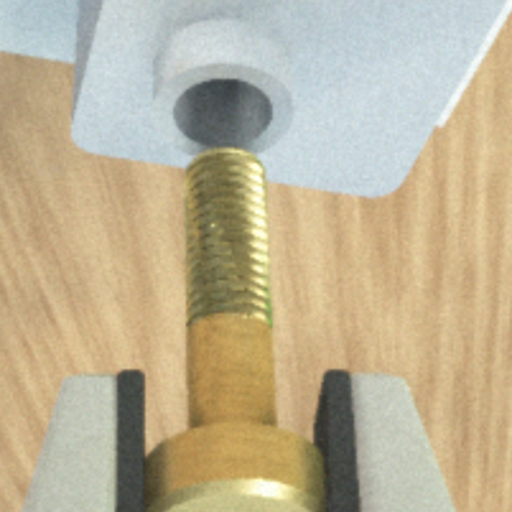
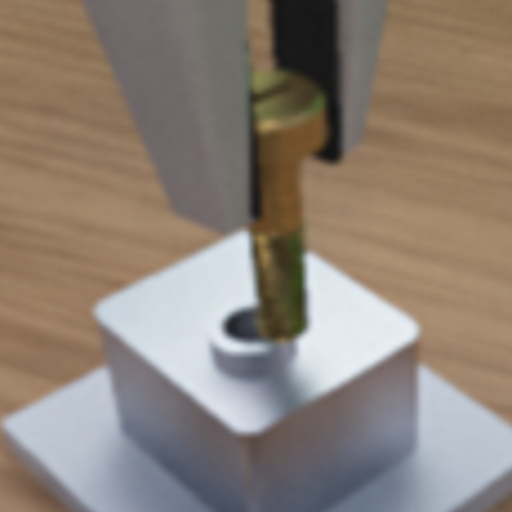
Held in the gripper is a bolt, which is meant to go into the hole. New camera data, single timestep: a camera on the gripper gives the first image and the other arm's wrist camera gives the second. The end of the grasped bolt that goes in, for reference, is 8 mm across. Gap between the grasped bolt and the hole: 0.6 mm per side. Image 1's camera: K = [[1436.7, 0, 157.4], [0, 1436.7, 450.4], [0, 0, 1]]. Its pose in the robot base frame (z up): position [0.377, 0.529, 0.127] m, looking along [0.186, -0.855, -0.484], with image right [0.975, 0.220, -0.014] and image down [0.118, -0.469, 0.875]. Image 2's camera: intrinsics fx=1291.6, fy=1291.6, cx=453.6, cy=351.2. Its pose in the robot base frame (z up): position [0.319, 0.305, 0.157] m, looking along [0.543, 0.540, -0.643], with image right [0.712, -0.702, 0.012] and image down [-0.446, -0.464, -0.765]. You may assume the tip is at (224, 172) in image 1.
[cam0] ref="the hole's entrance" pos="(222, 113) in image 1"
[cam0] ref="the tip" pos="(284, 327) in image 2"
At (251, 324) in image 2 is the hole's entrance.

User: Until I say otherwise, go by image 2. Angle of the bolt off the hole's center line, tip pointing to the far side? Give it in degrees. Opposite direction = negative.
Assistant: -1
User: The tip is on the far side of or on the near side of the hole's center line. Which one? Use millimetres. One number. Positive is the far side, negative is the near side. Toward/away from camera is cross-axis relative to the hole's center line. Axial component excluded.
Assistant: -3.8
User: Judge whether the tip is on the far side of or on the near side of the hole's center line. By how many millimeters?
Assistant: 3.8 mm to the near side
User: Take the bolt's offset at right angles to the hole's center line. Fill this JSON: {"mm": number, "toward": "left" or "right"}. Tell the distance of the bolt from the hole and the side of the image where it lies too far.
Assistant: {"mm": 4.7, "toward": "right"}
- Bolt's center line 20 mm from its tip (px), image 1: (229, 349)
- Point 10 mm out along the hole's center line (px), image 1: (223, 199)
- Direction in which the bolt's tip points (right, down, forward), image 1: [0.00, -0.87, 0.49]
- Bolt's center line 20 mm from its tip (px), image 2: (274, 212)
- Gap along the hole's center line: 1.8 mm
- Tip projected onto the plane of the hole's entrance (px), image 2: (285, 337)
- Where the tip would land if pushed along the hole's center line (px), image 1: (224, 157)
